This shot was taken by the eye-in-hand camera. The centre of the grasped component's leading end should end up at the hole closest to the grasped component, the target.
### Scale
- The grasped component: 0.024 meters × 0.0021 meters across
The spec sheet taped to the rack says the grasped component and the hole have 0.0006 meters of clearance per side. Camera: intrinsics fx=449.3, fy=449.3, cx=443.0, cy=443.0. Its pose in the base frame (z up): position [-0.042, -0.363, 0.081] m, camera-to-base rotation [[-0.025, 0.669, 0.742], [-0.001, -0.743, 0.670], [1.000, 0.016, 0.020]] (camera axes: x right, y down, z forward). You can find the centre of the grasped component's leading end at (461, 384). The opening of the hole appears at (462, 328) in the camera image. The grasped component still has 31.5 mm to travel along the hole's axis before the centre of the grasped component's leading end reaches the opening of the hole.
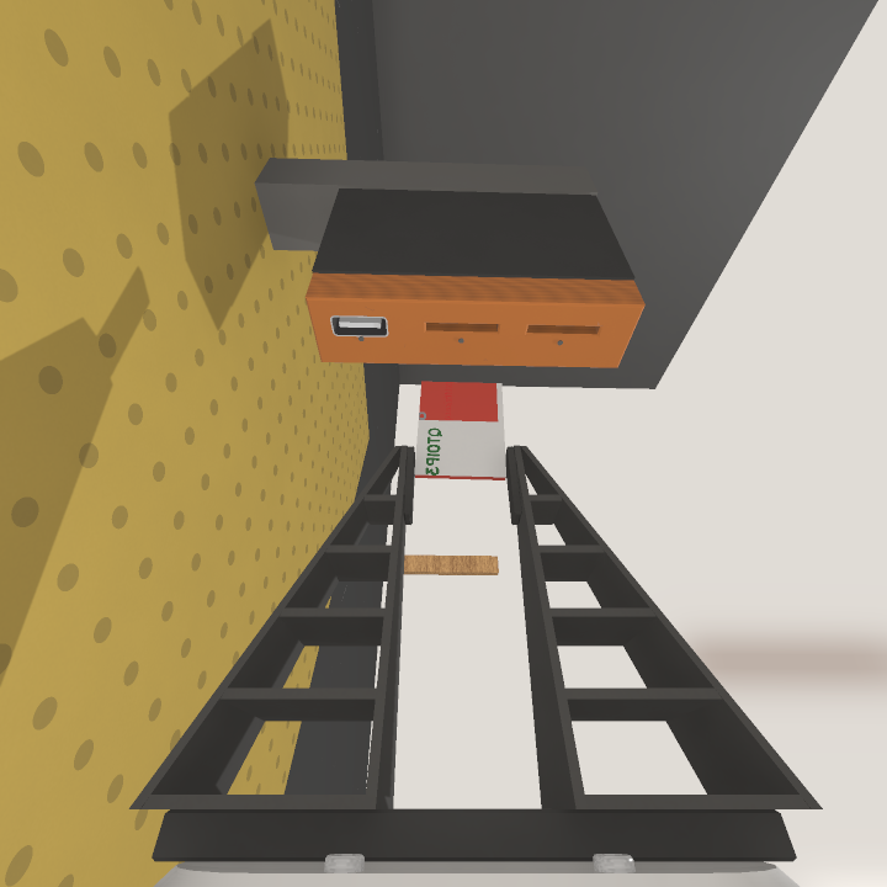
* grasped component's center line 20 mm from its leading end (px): (460, 439)
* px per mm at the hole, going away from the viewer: 2.3
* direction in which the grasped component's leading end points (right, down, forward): [0.03, -0.84, 0.54]
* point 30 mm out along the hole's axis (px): (464, 389)
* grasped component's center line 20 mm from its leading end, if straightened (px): (463, 435)
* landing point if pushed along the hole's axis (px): (459, 319)

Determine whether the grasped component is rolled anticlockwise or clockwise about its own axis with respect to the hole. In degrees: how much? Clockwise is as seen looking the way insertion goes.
1° anticlockwise

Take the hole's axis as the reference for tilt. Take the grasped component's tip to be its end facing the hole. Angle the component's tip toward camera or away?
away

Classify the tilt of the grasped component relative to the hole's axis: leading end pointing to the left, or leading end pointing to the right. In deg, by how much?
2° right

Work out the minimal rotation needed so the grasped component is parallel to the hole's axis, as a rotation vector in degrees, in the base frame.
[-2, 0, -5]

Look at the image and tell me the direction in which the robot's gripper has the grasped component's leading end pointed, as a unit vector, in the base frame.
[-0.16, 0.99, 0.03]

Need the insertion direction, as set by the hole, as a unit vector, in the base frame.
[-0.07, 1.00, 0.00]

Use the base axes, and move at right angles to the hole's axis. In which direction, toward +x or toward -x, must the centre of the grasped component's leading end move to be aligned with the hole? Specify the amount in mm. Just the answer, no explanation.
3.7 mm +x

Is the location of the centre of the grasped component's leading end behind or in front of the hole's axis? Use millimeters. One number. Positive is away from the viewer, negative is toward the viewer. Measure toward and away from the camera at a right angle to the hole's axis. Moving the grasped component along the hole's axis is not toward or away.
-3.8

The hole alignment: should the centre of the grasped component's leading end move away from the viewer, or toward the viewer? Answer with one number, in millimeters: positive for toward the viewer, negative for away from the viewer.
-3.8
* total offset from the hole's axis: 3.9 mm
